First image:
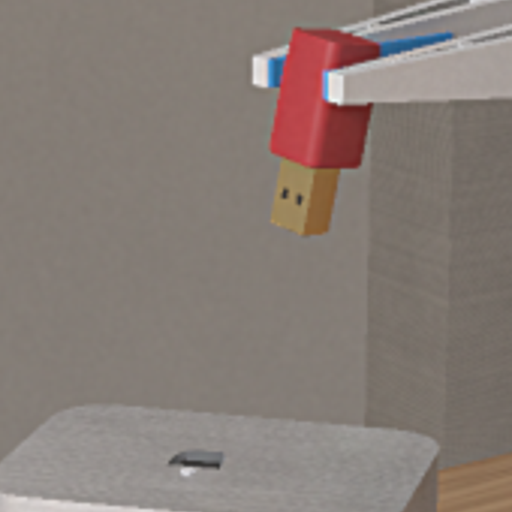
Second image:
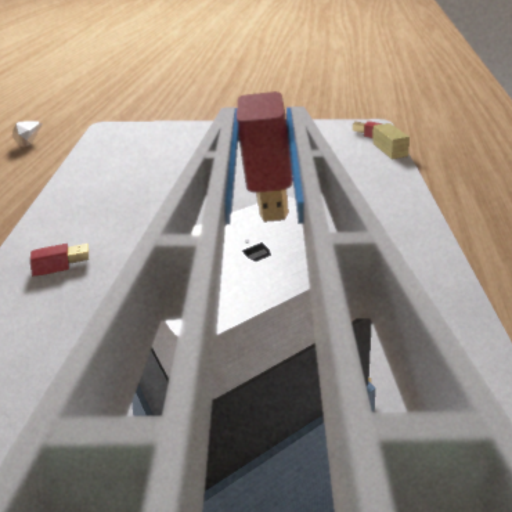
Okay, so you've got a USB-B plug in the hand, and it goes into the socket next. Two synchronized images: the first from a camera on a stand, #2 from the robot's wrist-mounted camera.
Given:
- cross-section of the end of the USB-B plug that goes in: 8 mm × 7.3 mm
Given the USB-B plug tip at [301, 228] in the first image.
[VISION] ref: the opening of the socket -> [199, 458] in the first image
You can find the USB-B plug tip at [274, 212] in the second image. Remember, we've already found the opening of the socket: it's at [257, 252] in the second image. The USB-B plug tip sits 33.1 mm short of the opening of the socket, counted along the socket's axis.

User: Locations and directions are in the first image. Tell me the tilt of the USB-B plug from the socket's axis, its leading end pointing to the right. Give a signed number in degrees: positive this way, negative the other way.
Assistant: -9.8

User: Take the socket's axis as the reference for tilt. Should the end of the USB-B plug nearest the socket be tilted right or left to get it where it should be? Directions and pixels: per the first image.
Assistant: right

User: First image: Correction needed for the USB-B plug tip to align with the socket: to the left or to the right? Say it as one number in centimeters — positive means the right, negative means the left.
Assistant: -1.7

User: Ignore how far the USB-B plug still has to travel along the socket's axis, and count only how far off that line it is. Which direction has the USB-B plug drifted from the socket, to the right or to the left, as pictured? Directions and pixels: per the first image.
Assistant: It has drifted to the right.

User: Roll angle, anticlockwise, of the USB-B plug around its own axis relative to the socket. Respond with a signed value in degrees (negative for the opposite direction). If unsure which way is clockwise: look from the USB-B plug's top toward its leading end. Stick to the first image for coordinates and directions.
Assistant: -32.1

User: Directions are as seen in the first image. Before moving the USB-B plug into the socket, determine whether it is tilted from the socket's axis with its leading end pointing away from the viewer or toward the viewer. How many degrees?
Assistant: 1.2° toward

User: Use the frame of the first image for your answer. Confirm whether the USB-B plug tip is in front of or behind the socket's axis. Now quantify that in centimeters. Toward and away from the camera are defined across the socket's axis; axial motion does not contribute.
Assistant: 2.2 cm behind

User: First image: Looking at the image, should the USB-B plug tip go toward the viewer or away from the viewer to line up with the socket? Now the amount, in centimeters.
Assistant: 2.2 cm toward
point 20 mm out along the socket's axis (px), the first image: [199, 341]
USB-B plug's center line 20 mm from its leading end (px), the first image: [323, 113]
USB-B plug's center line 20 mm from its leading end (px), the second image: [265, 150]
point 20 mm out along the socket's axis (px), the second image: [256, 199]
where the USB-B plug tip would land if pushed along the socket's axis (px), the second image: [274, 315]
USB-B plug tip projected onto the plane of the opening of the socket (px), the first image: [299, 415]

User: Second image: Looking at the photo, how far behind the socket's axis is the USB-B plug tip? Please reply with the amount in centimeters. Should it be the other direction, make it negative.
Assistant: -2.7

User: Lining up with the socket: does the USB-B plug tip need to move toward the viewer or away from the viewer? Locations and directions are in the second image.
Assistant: away

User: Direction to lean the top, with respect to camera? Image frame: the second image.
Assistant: Away from the camera.

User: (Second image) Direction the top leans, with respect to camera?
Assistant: Toward the camera.
